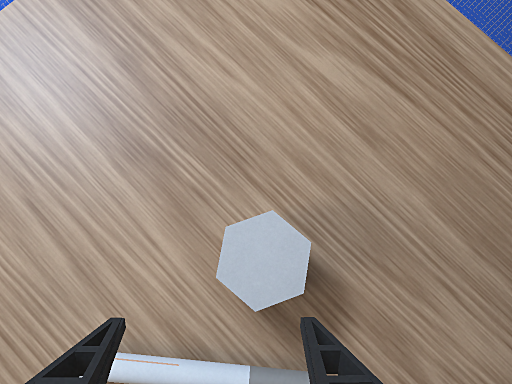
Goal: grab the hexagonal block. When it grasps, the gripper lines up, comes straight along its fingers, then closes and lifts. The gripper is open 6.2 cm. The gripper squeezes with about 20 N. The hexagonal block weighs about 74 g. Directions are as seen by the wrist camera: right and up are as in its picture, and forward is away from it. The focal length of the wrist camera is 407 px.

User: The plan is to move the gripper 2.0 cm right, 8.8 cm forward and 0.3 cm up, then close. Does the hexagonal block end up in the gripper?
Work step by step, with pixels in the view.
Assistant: Open fingertips: (209, 268) and (317, 268)
Their height above the table: 2.8 cm
Way in: clear.
The fingers overlap it by 1.8 cm from their tips.
Width at the pads: 4.8 cm
Once gripped, the pads press on it about 5° from head-on.
Weight: about 74 g
Center of mass: (262, 260)
The pads can hold that.
Answer: Yes

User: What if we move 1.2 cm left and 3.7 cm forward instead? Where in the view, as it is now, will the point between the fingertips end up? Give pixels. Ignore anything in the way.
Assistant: (195, 295)

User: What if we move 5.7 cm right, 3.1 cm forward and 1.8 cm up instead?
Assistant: (353, 257)

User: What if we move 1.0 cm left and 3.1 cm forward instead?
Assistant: (196, 299)

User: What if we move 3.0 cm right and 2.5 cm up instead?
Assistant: (296, 251)

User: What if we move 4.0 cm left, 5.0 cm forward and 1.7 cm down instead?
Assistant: (141, 325)

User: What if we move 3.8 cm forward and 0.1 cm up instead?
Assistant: (222, 292)

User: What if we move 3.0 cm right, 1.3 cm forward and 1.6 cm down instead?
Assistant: (294, 352)
